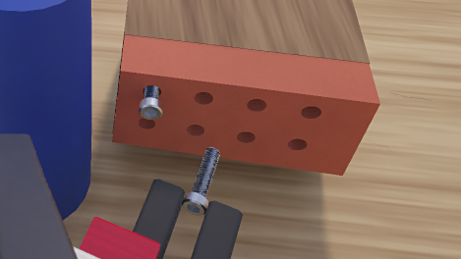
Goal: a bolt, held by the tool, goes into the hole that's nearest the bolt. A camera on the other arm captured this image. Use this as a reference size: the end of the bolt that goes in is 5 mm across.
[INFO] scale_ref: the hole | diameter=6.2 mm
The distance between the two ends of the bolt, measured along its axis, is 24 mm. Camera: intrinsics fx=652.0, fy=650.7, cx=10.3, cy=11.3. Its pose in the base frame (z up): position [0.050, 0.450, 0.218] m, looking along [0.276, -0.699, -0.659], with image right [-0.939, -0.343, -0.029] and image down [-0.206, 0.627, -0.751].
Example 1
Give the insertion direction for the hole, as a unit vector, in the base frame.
[0.14, -0.99, 0.00]
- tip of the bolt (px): (213, 151)
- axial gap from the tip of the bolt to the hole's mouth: 9.5 mm

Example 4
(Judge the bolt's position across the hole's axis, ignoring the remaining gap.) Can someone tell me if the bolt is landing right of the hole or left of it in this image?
It's landing right of it.

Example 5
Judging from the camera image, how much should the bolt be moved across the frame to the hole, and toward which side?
5.8 mm toward the left
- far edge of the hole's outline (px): (195, 135)
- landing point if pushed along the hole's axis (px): (212, 129)
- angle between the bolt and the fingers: 0°

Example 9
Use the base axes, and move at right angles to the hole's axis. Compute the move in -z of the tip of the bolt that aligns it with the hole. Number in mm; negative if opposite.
1.5

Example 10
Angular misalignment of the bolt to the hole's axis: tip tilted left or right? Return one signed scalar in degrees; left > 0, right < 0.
-15

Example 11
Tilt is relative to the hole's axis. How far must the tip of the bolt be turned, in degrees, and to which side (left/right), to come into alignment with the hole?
15 degrees, left
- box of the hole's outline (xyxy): [186, 124, 204, 135]
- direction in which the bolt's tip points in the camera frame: [0.46, -0.60, 0.65]
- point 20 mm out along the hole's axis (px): (195, 177)
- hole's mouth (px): (195, 130)
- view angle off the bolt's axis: 51°
